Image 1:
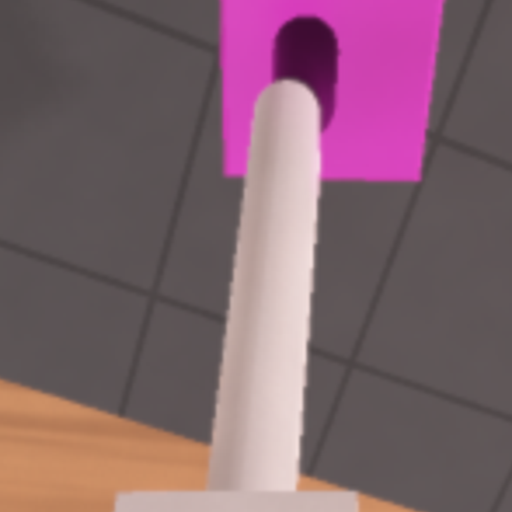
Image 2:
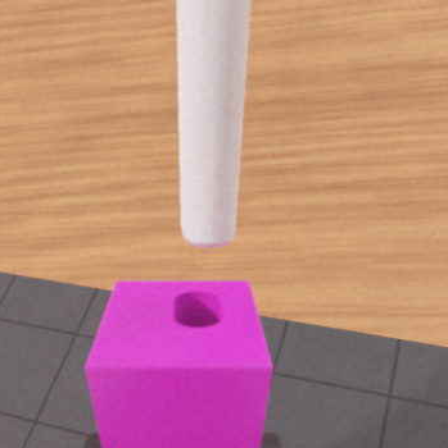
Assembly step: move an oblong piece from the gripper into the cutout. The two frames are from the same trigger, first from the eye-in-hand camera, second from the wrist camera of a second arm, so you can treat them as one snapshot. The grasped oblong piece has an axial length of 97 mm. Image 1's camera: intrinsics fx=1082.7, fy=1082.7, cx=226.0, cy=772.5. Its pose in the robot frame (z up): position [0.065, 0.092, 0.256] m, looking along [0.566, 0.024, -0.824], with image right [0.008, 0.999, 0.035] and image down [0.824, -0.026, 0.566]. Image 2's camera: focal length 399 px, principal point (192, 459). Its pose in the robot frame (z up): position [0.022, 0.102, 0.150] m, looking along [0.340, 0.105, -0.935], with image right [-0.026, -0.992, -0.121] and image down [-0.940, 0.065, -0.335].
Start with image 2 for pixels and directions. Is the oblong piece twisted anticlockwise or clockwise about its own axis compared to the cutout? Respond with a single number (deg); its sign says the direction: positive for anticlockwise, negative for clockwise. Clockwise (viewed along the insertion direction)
4
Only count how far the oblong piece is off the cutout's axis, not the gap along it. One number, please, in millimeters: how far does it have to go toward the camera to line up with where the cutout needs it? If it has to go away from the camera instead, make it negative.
+1.0 mm
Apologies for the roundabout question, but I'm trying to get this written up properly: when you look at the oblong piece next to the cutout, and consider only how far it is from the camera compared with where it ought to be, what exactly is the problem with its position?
It's too far from the camera
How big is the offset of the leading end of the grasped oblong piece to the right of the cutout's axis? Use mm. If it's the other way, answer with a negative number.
1.4
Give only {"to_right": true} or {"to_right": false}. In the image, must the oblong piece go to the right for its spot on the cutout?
{"to_right": false}
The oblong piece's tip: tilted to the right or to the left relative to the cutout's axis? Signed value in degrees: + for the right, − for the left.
0
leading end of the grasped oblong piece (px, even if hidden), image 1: (288, 138)
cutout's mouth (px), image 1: (304, 79)
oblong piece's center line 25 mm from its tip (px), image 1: (275, 268)
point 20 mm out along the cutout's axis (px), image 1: (295, 173)
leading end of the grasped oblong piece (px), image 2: (206, 234)
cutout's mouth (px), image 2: (197, 308)
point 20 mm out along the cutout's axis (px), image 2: (198, 166)
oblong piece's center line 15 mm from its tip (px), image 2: (209, 106)
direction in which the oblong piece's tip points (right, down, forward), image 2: [0.00, 0.72, 0.70]
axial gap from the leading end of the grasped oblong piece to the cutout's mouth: 11.3 mm
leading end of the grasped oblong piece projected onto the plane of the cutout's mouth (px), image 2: (205, 305)
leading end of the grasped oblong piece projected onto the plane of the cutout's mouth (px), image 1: (293, 87)
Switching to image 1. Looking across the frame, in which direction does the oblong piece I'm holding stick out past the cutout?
To the left.
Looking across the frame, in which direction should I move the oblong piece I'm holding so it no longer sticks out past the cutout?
To the right.
